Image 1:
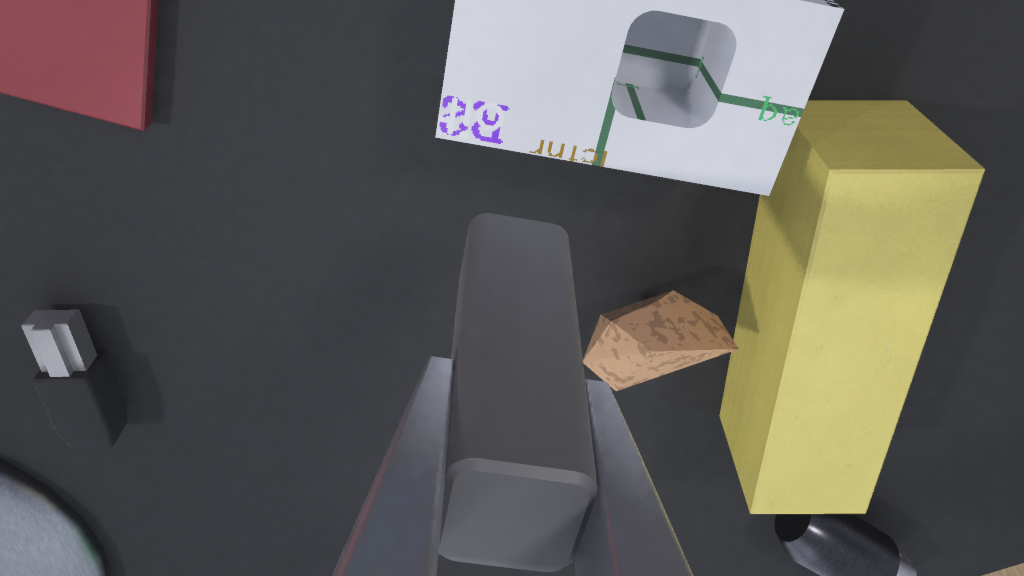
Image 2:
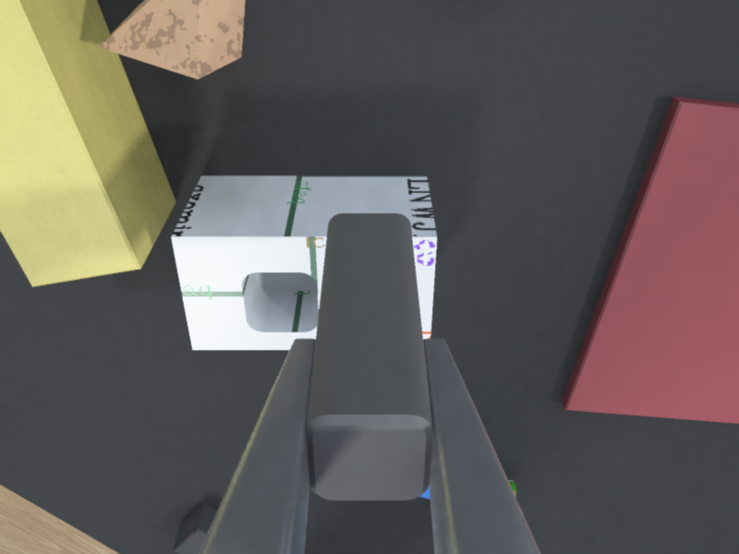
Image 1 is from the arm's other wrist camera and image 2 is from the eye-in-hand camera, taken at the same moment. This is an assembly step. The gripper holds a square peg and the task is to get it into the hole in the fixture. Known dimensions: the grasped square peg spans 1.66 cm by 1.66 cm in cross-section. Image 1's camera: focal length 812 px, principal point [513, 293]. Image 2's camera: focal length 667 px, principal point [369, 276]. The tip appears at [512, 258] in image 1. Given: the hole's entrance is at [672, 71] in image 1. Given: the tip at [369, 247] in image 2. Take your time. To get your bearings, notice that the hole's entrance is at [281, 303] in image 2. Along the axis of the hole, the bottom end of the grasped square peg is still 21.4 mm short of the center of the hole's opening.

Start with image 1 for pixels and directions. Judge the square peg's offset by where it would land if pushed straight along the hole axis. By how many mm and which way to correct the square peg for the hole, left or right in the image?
32.7 mm right
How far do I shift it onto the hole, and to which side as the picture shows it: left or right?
32.7 mm to the right
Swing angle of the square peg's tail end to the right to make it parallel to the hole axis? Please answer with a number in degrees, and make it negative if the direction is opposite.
0
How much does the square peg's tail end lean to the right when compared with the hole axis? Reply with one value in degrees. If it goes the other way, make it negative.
0
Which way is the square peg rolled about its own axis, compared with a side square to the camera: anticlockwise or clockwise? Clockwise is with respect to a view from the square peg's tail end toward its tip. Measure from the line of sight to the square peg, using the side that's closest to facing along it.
Clockwise
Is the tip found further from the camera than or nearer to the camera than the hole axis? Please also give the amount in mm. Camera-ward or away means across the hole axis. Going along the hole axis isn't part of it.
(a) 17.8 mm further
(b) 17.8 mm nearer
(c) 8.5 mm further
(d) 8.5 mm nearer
a
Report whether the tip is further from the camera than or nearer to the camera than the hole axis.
Further
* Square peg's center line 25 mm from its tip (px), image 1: [512, 349]
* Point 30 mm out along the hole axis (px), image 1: [707, 140]
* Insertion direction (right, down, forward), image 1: [0.00, -0.55, 0.83]
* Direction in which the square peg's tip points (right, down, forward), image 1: [0.00, -0.55, 0.83]
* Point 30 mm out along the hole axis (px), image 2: [265, 383]
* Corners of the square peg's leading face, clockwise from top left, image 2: [332, 215], [406, 215], [404, 277], [334, 277]
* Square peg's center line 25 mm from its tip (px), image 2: [369, 321]
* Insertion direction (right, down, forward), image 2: [0.00, -0.55, 0.83]
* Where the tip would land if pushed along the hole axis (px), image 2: [369, 199]
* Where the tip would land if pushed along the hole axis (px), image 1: [512, 200]
